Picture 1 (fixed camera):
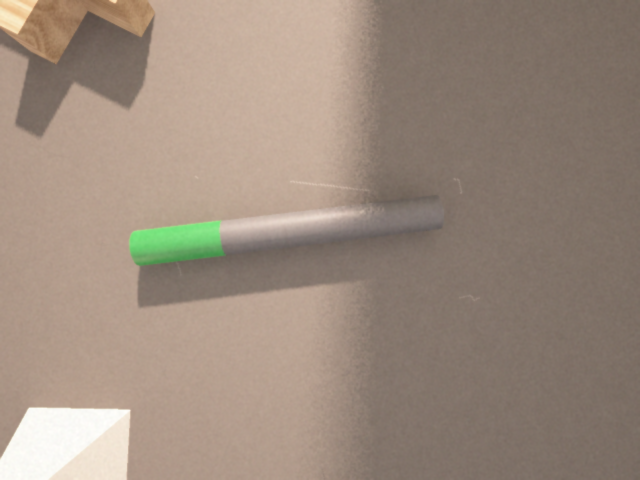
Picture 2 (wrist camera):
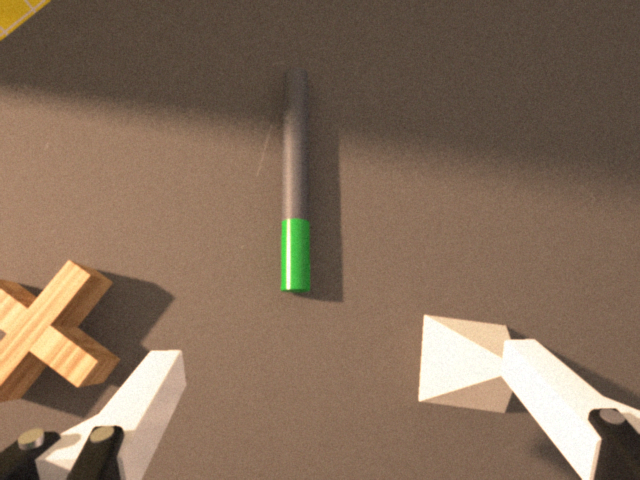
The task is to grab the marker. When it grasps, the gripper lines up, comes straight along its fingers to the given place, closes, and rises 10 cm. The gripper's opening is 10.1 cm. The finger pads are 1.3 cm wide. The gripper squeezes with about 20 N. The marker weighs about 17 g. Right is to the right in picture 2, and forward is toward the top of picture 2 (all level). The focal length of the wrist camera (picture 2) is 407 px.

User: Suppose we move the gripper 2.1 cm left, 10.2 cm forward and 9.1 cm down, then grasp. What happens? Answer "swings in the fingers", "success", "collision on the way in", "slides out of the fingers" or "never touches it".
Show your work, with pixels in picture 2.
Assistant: Open fingertips: [210, 179] and [380, 175]
Their height above the table: 1.2 cm
Way in: clear.
The fingers overlap it by 0.8 cm from their tips.
Width at the pads: 1.5 cm
Once gripped, the pads press on it about 5° from head-on.
Weight: about 17 g
Center of mass: [295, 175]
The pads can hold that.
Answer: success

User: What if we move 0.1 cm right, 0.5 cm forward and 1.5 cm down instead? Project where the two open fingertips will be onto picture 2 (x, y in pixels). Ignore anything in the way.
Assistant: [202, 350] and [486, 341]

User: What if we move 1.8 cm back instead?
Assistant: [179, 429] and [509, 417]
